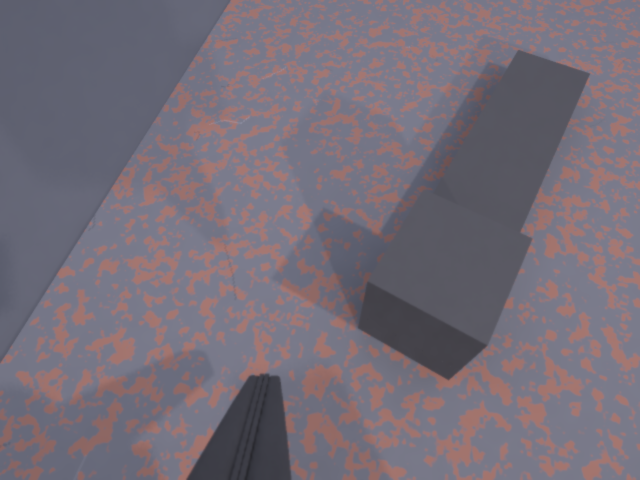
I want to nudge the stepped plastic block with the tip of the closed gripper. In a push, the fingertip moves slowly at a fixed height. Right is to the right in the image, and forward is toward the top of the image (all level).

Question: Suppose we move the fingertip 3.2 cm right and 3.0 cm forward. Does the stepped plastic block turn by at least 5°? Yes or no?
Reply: No

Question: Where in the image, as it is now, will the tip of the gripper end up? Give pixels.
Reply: (382, 278)

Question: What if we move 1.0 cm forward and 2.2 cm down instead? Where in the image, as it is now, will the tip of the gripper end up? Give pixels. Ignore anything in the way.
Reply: (275, 369)
